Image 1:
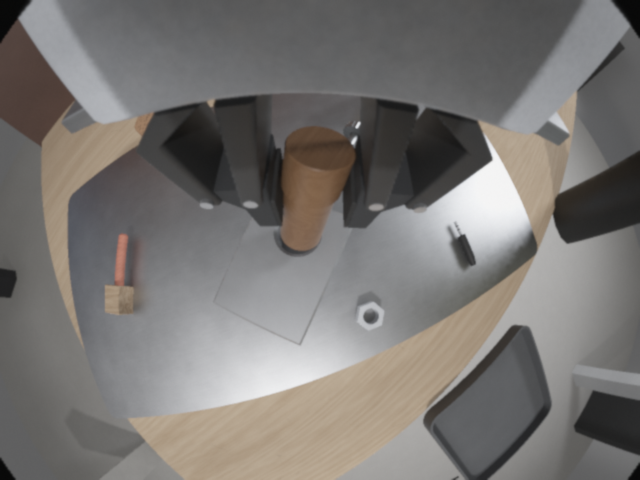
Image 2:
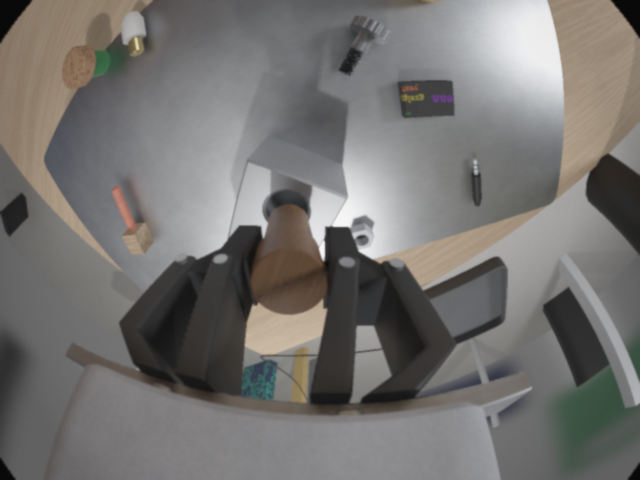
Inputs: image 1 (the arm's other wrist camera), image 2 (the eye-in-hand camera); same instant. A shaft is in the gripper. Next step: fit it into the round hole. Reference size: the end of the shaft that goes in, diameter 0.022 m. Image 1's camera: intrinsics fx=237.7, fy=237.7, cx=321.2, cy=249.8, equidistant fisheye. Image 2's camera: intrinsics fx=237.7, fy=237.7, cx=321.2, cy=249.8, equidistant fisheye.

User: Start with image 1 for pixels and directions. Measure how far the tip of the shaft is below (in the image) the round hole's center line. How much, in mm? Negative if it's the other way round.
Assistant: 2.0
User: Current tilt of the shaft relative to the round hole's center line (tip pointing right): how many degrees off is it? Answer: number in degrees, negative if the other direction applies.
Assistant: -8
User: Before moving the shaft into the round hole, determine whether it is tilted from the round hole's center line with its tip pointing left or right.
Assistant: left
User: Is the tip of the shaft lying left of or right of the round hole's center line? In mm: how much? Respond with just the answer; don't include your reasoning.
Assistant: right, 2.4 mm
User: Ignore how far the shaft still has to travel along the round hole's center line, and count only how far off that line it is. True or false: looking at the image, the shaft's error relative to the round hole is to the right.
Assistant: True
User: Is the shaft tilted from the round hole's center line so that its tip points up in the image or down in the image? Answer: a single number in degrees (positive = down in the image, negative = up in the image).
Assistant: 16
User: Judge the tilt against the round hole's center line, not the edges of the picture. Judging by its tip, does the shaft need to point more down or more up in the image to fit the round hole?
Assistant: up
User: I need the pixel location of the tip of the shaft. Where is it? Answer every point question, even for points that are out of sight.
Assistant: (301, 232)
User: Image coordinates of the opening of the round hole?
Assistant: (297, 232)
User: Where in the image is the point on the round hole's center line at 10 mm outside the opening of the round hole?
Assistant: (296, 228)
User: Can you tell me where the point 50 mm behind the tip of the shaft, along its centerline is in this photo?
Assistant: (316, 164)
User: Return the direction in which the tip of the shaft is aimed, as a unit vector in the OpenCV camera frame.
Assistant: [-0.18, 0.43, 0.89]
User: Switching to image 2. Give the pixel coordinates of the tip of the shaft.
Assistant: (288, 224)
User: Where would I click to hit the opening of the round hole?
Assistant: (286, 211)
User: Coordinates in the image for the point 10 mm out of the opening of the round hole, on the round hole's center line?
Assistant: (283, 221)
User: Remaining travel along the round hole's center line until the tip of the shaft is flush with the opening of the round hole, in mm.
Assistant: 9.8 mm
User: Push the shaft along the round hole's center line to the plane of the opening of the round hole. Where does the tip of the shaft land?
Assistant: (290, 214)
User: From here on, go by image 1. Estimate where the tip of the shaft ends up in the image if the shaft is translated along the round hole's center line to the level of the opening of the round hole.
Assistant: (301, 236)
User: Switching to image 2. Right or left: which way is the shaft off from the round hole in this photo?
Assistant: It's off to the right.
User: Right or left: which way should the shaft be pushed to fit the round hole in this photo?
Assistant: It should be pushed to the left.
